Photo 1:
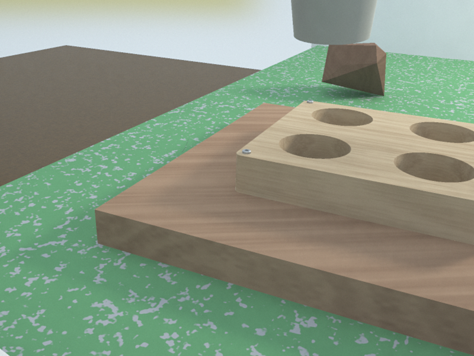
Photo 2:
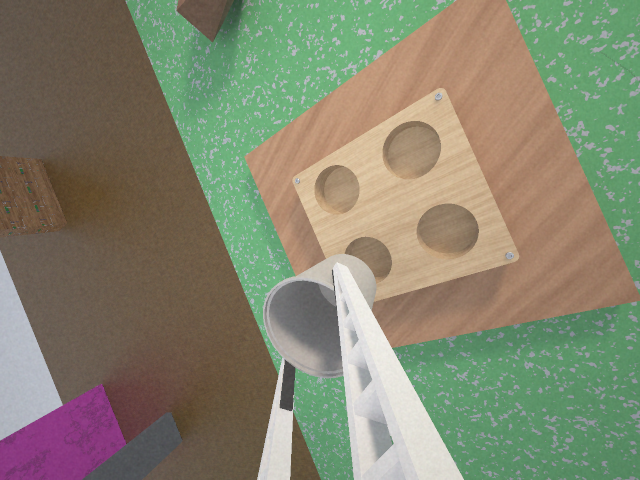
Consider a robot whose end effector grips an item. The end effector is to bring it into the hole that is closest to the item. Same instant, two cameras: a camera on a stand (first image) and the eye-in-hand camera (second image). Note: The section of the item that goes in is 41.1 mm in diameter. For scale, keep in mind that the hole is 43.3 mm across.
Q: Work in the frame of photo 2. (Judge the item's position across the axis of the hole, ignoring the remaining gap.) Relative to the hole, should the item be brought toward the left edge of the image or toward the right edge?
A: It should be brought toward the left edge.
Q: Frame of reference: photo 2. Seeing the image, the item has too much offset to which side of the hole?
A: The right
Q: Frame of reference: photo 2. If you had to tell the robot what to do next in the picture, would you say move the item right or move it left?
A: I'd say move it left.
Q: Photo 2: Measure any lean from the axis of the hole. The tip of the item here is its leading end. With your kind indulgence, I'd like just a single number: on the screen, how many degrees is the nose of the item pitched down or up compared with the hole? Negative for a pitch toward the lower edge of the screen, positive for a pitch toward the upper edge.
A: +6°
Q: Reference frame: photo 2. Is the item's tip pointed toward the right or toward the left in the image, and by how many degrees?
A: Toward the left, 2°
